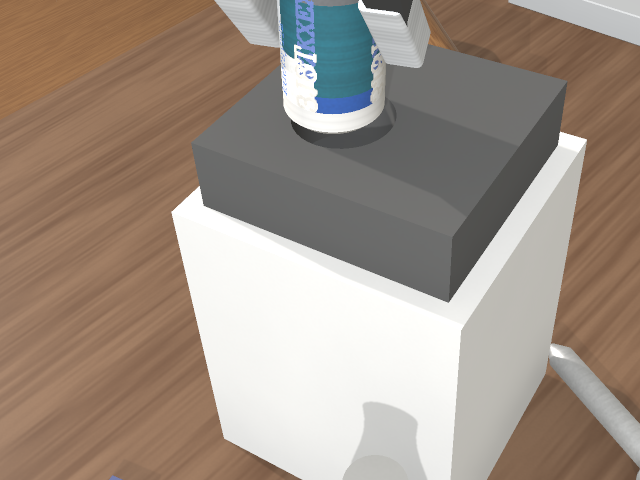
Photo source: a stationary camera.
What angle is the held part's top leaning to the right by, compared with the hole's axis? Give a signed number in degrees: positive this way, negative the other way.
2
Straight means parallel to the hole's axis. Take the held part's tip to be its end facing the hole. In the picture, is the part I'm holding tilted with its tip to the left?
Yes
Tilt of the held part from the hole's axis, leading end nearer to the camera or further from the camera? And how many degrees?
Further, 1 deg
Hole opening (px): (343, 116)
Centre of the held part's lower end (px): (334, 108)
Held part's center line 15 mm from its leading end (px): (333, 55)
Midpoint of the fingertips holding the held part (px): (337, 36)
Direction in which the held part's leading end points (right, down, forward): [0.02, 0.72, 0.69]
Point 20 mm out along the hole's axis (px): (339, 44)
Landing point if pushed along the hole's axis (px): (334, 114)
